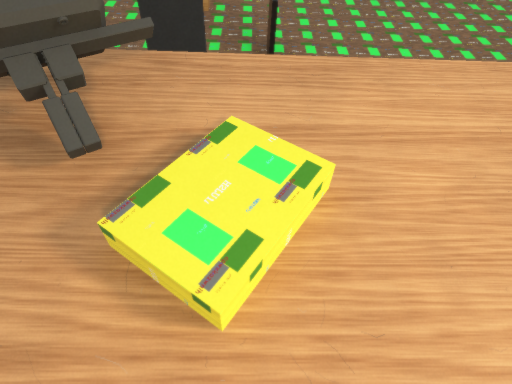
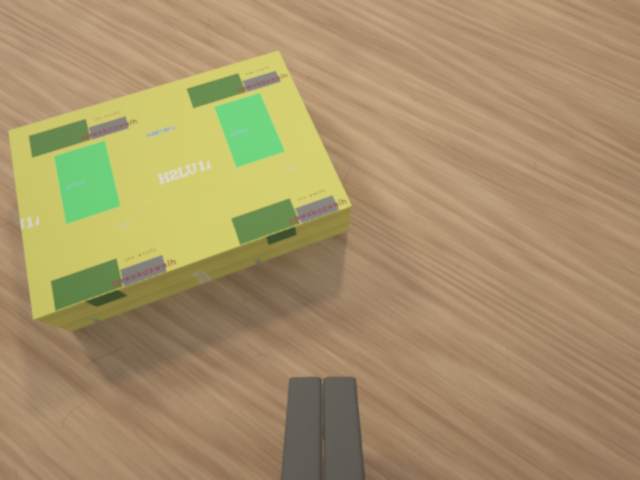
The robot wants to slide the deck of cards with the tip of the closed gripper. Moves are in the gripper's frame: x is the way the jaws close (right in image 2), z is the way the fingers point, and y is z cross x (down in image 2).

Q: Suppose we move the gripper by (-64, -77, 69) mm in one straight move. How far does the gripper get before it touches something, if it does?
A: About 49 mm
